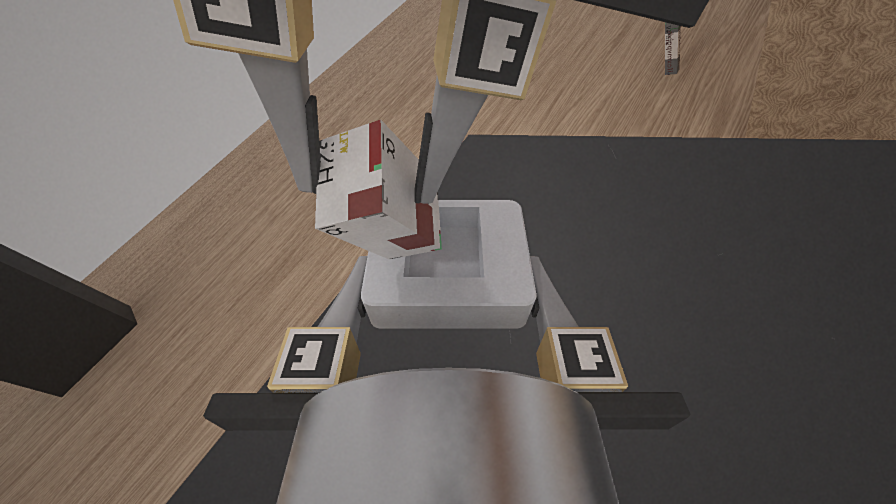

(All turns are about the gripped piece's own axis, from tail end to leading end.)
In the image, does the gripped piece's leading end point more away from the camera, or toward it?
away

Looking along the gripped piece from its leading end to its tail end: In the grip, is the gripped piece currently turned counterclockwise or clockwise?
clockwise

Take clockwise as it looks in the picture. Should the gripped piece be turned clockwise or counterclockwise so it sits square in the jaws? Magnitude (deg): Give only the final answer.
5° clockwise

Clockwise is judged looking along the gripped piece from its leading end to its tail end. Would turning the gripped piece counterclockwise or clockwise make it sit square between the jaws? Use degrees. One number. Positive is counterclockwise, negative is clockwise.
5
